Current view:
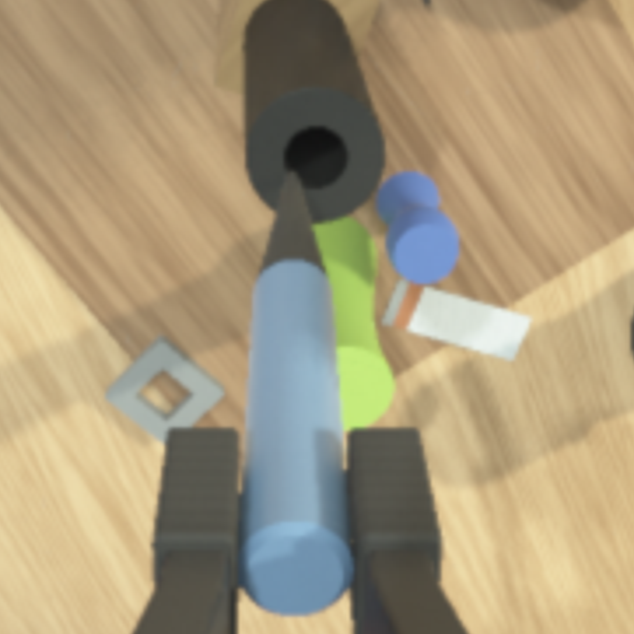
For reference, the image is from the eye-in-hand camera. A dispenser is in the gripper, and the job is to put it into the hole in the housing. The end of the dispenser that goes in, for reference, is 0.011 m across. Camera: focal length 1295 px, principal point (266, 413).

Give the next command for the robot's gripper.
Swing the dispenser's tail end 2° to the right, pivoting on its tip. Shift the dispenser 5 mm to the right and 3 mm nearer to the camera. Then guide it straight in.
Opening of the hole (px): (315, 157)
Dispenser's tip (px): (292, 178)
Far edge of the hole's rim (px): (320, 188)
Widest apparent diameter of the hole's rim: 65 px
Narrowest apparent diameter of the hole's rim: 63 px
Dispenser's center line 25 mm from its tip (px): (292, 228)
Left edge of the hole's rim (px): (283, 162)
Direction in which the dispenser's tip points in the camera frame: [0.02, -0.48, 0.88]
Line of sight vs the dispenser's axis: 18°
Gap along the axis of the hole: 0 mm
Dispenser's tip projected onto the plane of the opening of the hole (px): (292, 177)
